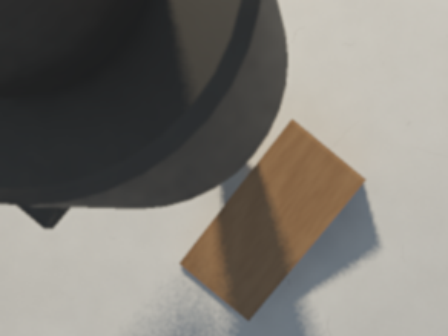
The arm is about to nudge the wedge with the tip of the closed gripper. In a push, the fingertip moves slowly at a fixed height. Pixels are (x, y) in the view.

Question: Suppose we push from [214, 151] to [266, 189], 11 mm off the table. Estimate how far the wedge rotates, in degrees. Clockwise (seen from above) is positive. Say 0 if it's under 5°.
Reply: 0
